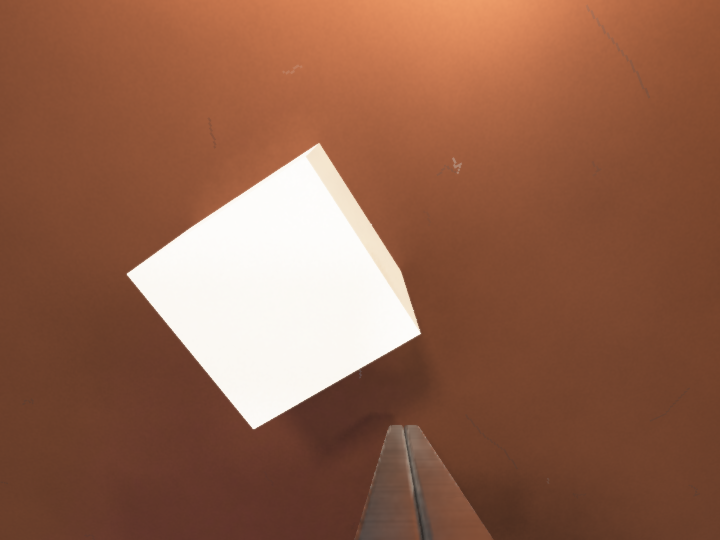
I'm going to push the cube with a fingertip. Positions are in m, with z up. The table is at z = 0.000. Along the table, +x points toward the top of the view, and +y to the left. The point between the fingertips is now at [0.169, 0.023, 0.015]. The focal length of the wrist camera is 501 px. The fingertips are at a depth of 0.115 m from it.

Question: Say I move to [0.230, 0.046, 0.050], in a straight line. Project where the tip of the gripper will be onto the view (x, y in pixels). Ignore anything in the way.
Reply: [264, 183]

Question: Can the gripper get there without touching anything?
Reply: No

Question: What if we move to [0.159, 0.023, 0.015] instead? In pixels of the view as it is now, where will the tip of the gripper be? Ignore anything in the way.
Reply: [402, 467]

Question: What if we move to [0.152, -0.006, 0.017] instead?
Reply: [526, 497]

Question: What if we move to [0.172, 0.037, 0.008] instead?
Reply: [344, 403]
